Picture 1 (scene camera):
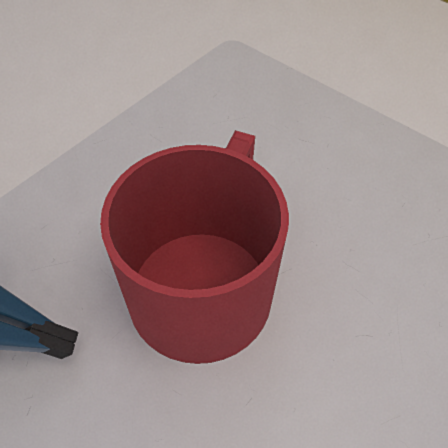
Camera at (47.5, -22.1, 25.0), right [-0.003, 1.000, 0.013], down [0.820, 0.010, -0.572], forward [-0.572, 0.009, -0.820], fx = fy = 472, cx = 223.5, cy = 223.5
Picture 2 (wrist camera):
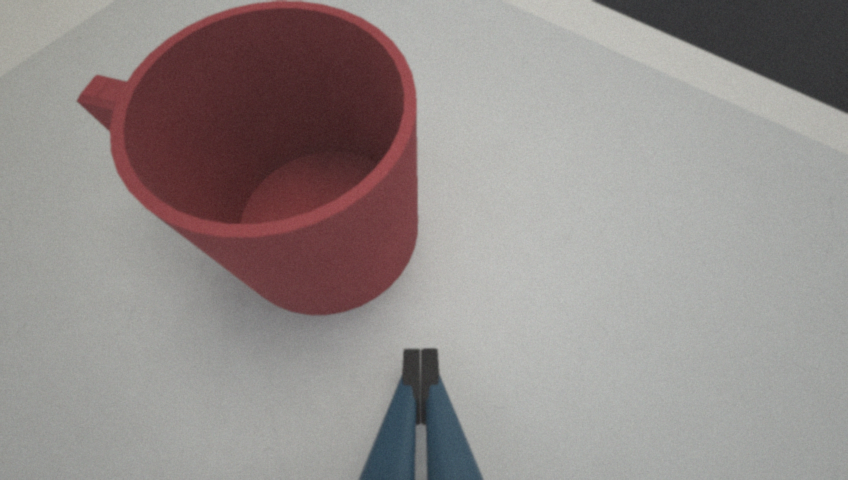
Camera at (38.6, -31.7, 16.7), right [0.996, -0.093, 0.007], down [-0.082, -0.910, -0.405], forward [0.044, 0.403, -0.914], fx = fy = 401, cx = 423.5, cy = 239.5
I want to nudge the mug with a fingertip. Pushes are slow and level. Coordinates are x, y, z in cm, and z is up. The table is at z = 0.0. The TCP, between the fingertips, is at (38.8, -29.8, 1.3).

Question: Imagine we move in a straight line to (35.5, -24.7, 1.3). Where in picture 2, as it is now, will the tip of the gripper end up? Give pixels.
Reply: (331, 241)

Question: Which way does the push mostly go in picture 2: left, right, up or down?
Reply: up

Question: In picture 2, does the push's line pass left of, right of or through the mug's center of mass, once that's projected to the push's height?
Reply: Through it

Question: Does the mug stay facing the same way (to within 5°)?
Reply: Yes
